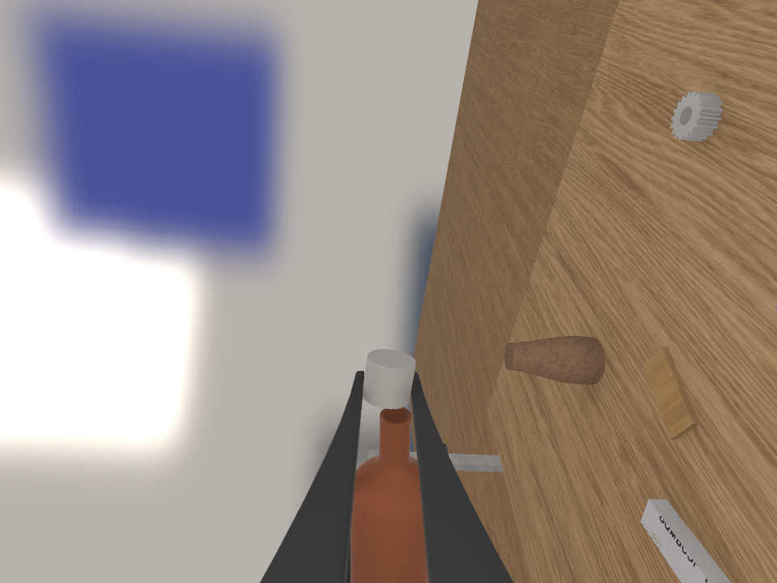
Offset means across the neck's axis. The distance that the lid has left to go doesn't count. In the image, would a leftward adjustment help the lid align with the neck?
No
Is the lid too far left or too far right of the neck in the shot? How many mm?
Left, 4 mm
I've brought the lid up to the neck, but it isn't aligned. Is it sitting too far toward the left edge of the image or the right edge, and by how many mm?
The left edge, 4 mm
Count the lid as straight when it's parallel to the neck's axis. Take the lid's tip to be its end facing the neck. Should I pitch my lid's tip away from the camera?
Yes.
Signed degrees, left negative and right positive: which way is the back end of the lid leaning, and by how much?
+7°
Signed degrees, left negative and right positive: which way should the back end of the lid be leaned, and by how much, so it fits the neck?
-7°
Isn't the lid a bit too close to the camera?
No
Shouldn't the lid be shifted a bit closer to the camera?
Yes
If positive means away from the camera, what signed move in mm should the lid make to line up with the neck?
-1 mm
